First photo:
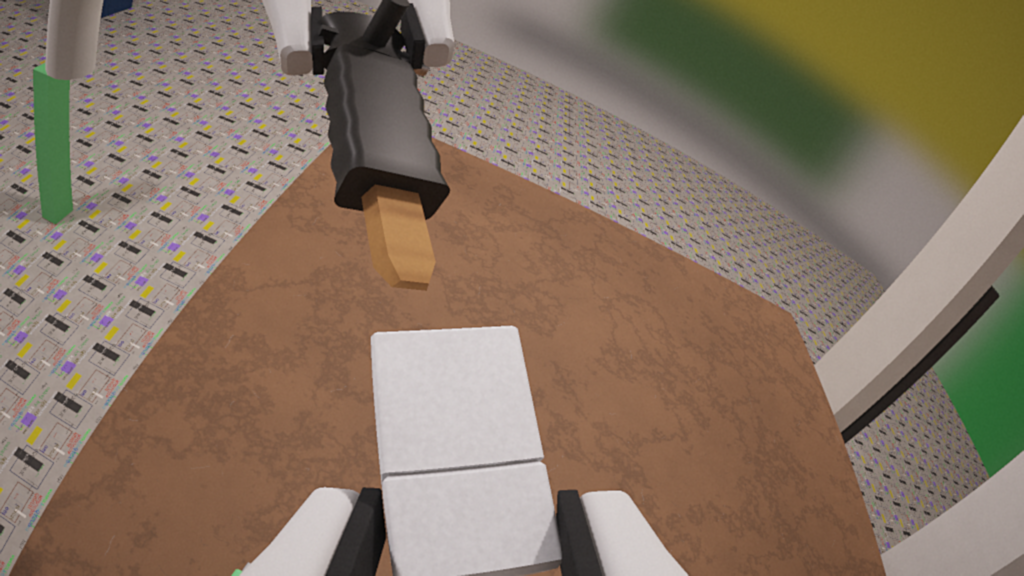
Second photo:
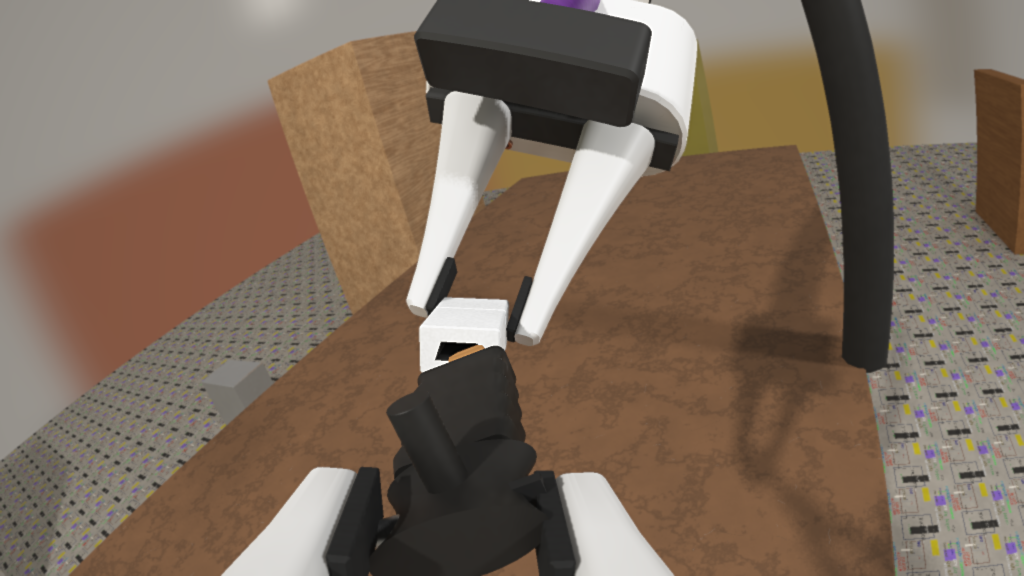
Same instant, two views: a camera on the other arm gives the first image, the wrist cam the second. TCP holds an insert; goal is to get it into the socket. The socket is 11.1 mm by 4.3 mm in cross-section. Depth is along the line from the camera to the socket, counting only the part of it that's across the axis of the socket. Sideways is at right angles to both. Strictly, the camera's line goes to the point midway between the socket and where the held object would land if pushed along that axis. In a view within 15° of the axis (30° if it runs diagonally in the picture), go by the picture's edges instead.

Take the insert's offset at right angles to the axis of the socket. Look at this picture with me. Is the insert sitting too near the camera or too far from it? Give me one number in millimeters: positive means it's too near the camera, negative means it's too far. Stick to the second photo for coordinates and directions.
+4.1 mm

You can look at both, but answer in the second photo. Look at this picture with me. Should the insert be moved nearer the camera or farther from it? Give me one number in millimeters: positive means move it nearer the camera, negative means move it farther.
-4.1 mm

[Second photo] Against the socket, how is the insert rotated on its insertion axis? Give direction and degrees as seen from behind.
Anticlockwise 22.9°

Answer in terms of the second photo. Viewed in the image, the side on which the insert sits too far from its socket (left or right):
Right

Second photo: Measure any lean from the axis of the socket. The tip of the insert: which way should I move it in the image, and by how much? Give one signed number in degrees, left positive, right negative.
-5.9°

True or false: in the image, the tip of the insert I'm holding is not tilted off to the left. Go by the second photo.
False
